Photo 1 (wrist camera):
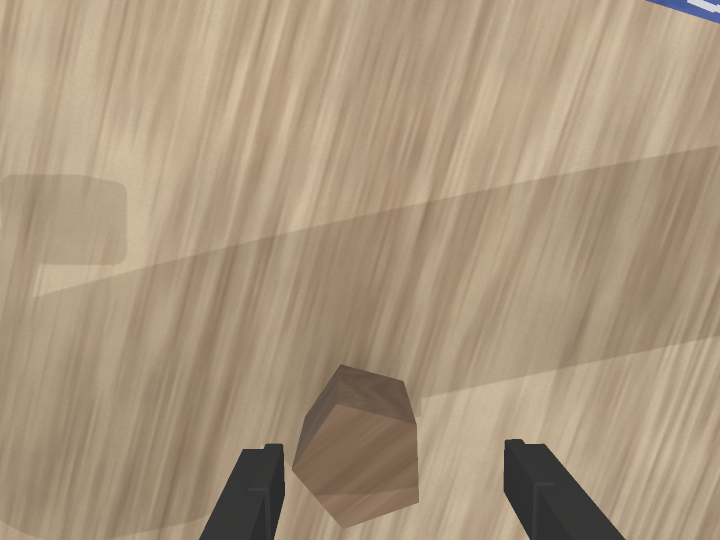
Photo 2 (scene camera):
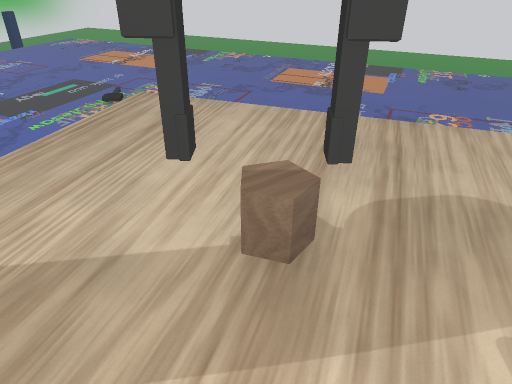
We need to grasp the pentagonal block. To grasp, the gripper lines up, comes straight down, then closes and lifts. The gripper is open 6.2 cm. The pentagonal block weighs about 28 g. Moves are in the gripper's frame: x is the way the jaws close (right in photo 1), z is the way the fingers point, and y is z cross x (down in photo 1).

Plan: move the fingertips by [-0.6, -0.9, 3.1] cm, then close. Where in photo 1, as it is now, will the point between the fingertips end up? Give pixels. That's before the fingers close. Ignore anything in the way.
[368, 394]

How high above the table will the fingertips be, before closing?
2.4 cm

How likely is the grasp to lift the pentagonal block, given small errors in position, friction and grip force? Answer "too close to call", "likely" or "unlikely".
too close to call

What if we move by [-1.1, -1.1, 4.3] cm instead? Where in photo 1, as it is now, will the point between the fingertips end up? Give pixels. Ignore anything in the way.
[355, 377]

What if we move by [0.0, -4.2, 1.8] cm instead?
[388, 308]
